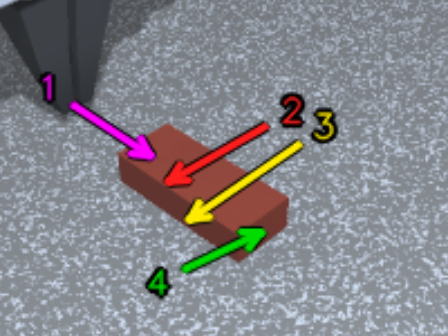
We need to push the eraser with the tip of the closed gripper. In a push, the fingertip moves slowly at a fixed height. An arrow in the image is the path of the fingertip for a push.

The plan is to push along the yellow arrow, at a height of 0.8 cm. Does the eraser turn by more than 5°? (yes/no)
yes
